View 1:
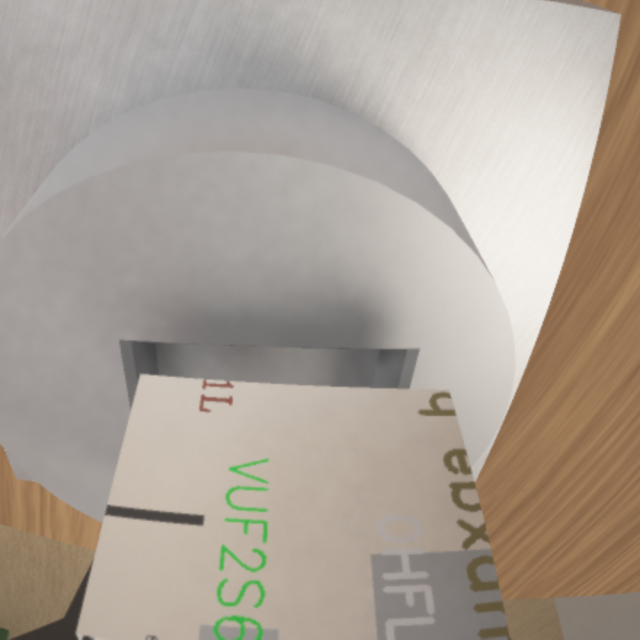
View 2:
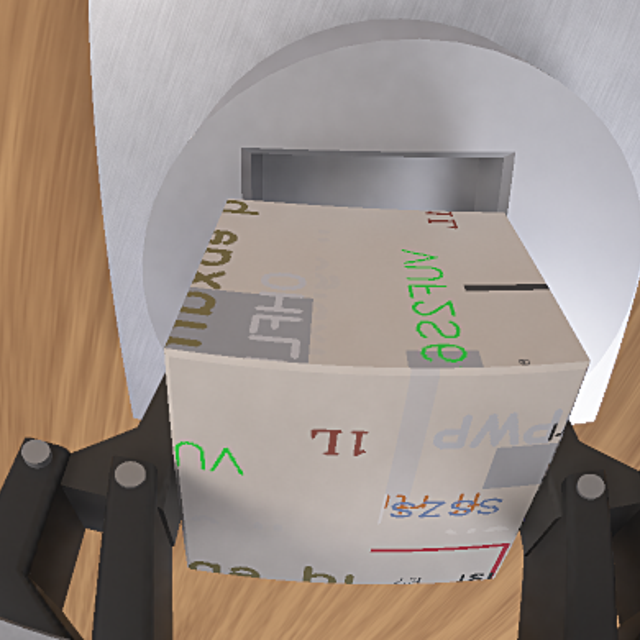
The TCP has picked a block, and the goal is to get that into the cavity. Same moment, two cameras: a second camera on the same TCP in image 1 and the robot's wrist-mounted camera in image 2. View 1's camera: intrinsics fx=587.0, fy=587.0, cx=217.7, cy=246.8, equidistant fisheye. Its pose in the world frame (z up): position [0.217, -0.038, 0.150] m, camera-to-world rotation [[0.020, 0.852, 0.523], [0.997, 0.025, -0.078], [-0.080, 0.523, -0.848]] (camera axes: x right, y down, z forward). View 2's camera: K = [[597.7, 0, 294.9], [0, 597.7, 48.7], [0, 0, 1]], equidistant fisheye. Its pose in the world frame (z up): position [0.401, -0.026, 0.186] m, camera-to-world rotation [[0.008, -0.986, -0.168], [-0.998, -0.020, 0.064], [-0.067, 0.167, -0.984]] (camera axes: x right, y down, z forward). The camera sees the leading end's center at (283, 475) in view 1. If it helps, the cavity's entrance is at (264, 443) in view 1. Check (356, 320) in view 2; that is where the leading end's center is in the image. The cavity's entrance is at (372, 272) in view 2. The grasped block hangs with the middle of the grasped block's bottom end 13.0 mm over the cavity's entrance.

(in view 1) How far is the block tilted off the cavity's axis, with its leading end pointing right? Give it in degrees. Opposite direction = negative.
0
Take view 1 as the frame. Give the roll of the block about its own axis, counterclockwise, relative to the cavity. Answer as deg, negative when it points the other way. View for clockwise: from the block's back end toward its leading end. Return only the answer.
-2
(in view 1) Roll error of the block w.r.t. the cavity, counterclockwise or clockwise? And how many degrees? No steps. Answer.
Clockwise, 2°
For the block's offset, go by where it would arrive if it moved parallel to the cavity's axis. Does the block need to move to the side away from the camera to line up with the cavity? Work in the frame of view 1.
Yes
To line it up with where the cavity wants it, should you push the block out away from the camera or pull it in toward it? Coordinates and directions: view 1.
Push out
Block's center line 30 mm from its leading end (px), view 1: (281, 600)
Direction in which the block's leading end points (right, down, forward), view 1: [0.08, -0.52, 0.85]
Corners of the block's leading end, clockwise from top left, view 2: (232, 200), (499, 214), (456, 409), (231, 398)
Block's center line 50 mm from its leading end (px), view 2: (361, 494)
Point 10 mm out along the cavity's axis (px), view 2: (375, 294)
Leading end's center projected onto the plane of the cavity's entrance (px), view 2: (354, 290)
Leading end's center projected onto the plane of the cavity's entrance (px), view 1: (283, 430)
